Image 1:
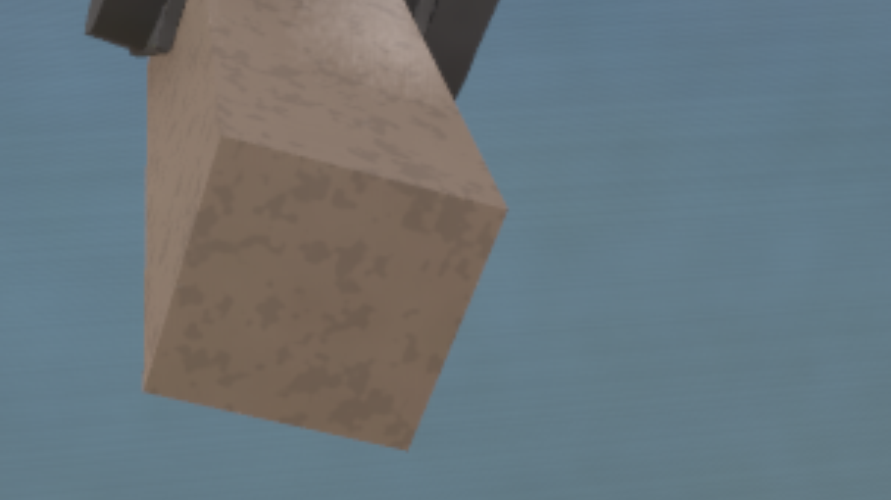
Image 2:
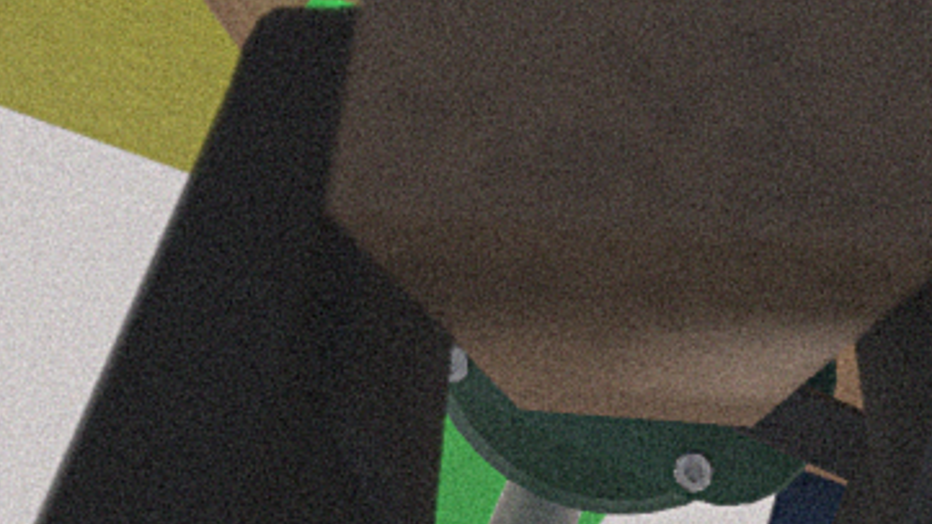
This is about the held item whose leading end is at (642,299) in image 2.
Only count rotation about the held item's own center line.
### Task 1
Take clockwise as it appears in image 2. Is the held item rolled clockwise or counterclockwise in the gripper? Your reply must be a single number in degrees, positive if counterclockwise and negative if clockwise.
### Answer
-5

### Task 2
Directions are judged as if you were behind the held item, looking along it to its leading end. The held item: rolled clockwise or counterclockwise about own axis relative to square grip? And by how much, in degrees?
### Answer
clockwise, 5°

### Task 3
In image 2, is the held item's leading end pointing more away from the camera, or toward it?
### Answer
away

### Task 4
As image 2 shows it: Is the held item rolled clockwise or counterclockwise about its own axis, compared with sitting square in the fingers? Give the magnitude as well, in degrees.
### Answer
clockwise, 5°

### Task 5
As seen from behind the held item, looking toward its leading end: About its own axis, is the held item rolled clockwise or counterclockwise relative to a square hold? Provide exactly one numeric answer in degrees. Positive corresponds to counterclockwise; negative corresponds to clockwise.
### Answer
-5
